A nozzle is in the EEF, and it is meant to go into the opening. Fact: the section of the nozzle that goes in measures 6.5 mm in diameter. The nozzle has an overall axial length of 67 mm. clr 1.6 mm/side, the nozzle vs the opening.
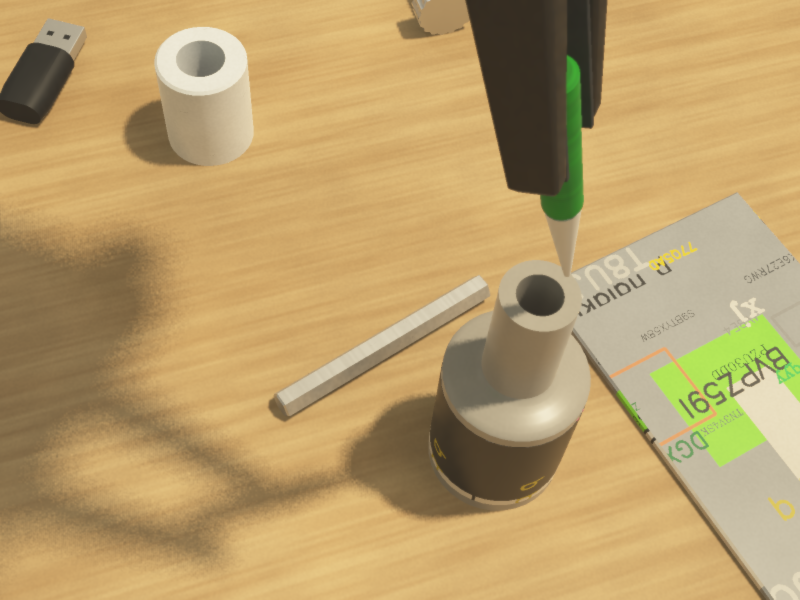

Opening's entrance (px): [540, 295]
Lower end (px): [567, 273]
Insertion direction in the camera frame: [-0.05, 0.51, 0.86]
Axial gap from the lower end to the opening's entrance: 11 mm
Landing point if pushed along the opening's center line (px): [557, 302]
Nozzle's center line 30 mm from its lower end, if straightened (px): [599, 176]
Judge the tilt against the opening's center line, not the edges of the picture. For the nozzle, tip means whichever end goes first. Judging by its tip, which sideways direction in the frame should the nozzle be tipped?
Left
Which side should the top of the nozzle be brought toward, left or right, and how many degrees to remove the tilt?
Right, 9.0°
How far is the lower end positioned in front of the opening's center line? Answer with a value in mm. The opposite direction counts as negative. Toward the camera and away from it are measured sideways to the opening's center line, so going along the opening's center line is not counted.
+1
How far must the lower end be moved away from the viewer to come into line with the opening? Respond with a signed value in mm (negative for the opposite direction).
+1
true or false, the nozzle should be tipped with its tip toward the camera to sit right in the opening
true
